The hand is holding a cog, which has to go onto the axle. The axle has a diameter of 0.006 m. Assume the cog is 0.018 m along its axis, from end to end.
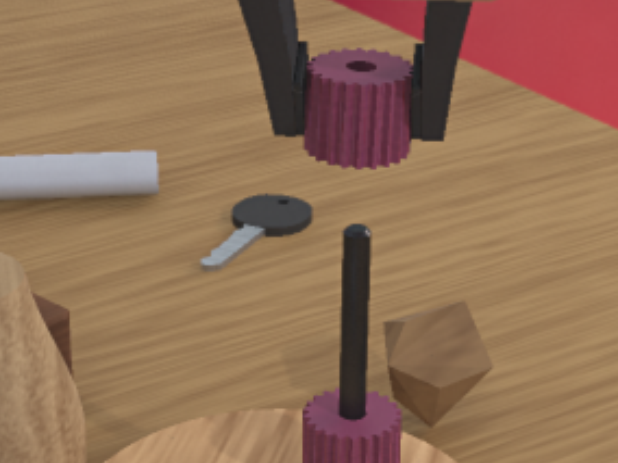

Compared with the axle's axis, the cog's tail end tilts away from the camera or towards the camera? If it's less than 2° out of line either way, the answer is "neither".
neither

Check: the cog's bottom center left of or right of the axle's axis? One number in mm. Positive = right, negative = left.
-0.6

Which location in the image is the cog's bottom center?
(356, 148)

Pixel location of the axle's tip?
(357, 227)

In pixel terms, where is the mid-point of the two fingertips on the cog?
(360, 115)

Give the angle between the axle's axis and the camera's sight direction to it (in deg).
64.9

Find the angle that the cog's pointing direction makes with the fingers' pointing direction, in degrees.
25.0

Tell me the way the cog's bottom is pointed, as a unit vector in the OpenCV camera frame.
[-0.01, 0.91, 0.42]

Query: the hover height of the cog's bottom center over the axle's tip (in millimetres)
18.0

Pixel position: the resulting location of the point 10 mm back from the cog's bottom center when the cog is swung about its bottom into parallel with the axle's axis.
(357, 102)

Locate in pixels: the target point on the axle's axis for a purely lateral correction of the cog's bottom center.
(359, 148)

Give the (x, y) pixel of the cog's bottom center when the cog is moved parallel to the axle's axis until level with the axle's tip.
(354, 227)
